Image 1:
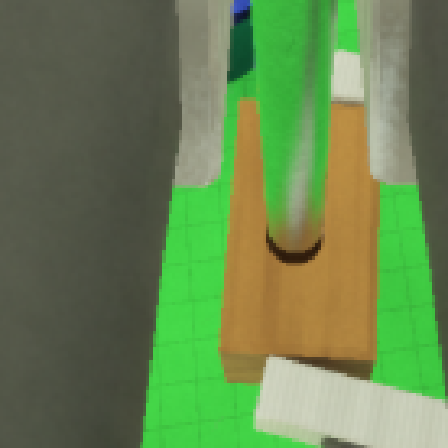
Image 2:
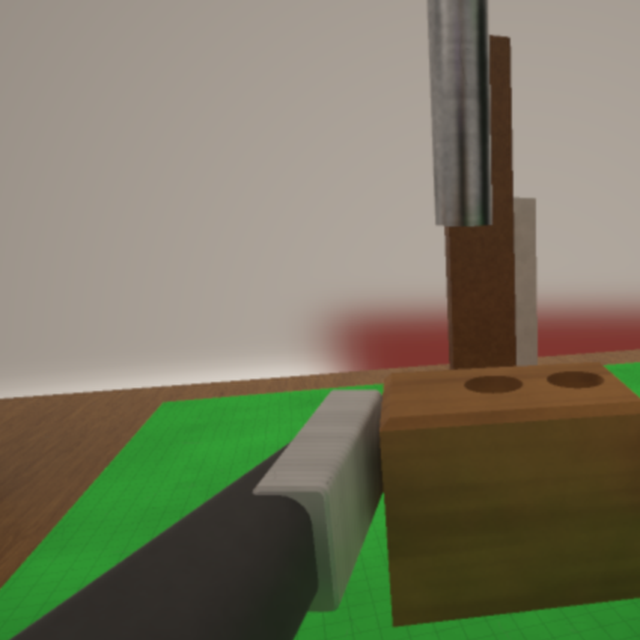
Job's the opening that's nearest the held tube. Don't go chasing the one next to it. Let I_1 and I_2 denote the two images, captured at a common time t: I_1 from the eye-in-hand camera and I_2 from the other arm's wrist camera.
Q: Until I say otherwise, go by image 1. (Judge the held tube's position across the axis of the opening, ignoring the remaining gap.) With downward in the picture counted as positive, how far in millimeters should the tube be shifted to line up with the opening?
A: -4.8 mm
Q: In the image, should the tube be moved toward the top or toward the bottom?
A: Top
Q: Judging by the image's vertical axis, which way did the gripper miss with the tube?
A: Down
